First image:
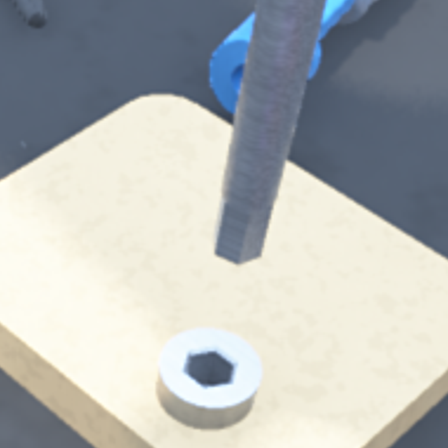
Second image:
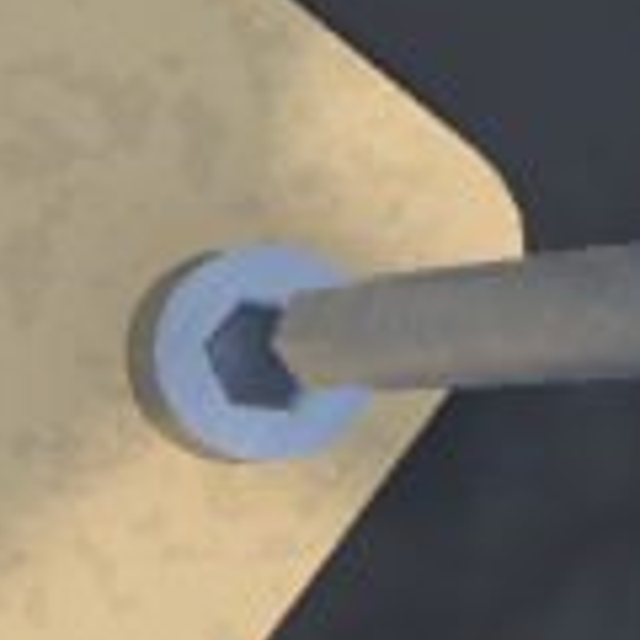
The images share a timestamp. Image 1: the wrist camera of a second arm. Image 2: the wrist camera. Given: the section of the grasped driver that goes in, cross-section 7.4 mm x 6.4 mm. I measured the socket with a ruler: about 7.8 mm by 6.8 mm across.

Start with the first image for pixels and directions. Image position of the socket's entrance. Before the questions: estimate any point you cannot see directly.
[210, 366]
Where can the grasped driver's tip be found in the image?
[236, 249]
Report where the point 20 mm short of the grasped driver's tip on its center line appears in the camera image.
[263, 127]
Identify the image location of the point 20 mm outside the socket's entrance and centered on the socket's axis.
[231, 271]
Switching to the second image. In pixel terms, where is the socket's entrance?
[269, 353]
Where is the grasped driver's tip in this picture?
[324, 338]
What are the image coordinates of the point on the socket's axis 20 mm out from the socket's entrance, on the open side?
[386, 344]
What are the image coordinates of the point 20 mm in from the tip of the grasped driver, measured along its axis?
[457, 326]
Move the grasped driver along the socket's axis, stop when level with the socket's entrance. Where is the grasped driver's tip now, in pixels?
[208, 349]
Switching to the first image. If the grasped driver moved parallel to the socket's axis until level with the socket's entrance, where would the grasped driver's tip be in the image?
[214, 346]
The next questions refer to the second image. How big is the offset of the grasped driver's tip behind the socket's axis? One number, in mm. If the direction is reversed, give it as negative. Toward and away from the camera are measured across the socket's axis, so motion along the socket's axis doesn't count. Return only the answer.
-4.1
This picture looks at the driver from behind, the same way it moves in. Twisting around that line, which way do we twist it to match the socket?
Clockwise.
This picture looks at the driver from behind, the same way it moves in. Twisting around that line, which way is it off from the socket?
Counterclockwise.
